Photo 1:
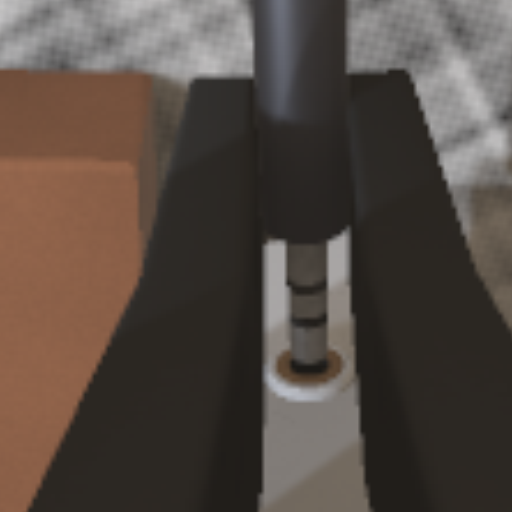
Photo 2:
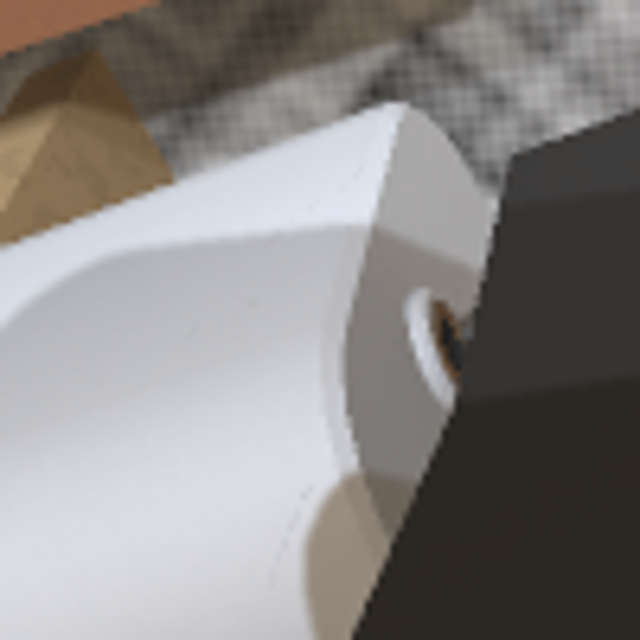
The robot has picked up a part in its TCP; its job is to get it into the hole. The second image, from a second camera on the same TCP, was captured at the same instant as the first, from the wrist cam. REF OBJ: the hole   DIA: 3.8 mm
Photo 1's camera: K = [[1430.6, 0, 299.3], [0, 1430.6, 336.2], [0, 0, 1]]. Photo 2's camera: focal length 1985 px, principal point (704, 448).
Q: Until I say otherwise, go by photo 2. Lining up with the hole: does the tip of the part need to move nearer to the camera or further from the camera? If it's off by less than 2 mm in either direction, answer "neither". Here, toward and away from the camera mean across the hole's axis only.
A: neither
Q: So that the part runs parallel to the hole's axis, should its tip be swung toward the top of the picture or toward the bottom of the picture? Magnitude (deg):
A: Unclear from this view: somewhere between 15 degrees up and 13 degrees down. A closer look or another angle would help.
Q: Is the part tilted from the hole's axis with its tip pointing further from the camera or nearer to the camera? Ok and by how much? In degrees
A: Unclear from this view: probably between 12 degrees nearer and 16 degrees further. A closer look or another angle would help.
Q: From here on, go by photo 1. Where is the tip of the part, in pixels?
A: (309, 355)
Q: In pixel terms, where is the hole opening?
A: (309, 364)
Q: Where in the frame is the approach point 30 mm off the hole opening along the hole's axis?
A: (299, 57)
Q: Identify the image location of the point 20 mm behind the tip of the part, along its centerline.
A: (303, 159)
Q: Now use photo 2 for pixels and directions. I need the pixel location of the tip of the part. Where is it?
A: (467, 341)
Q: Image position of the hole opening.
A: (452, 346)
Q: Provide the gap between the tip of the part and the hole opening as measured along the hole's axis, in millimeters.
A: 1.0
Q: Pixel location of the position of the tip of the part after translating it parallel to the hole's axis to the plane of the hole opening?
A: (452, 347)
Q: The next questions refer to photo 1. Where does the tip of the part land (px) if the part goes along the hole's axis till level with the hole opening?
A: (309, 365)
